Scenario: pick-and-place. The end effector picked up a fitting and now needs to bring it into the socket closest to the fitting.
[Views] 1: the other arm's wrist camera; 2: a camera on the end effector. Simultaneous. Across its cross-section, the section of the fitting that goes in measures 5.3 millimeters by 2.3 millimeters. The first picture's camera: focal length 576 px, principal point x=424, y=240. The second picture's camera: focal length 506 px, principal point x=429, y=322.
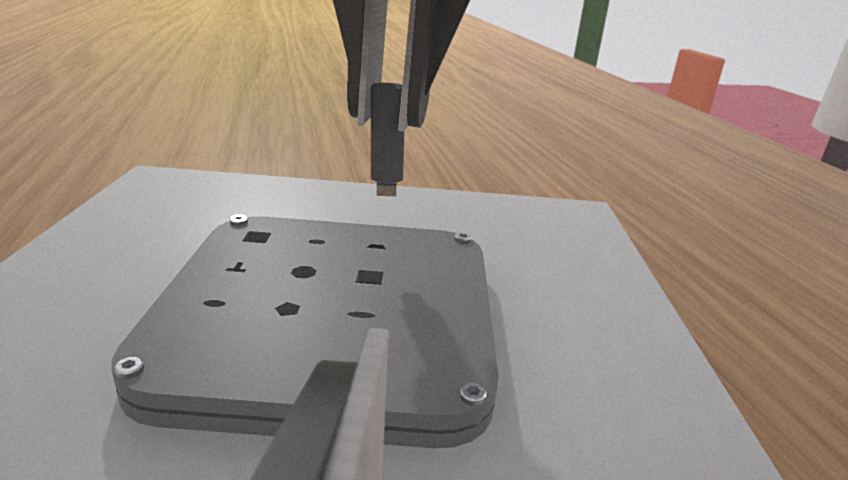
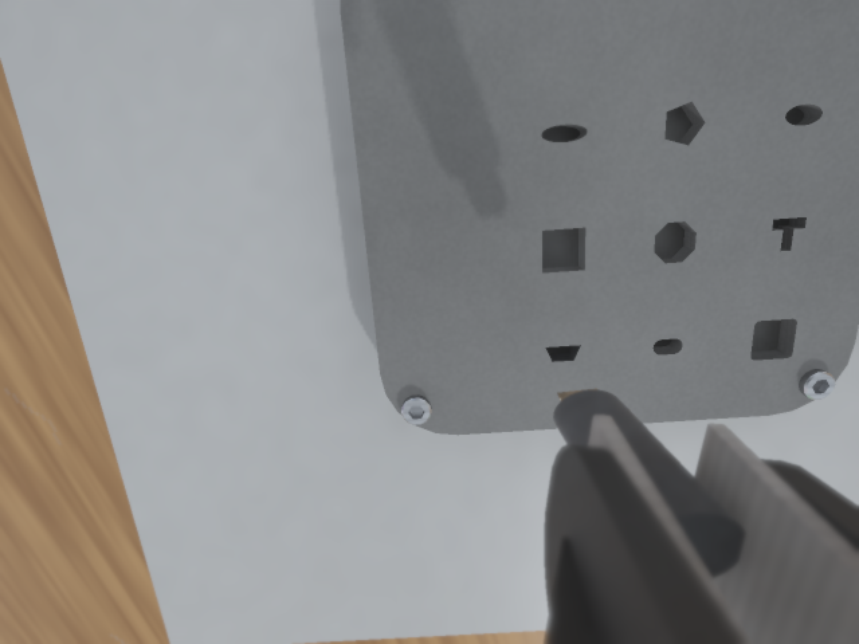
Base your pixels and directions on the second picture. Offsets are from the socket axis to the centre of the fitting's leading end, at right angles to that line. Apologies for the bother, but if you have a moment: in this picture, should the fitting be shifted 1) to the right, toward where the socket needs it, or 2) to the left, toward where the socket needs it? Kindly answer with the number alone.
1
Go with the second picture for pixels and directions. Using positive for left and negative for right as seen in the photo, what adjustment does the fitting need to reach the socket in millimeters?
-2.1 mm
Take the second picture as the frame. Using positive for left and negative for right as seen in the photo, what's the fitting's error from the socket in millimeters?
+2.1 mm
